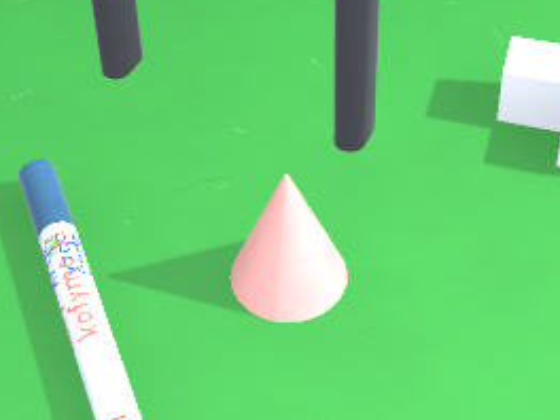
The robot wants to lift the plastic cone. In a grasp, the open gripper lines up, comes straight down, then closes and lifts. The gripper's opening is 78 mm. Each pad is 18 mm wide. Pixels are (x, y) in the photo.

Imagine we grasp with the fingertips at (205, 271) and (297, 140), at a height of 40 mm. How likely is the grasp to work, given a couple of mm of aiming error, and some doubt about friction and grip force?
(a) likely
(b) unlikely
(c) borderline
b
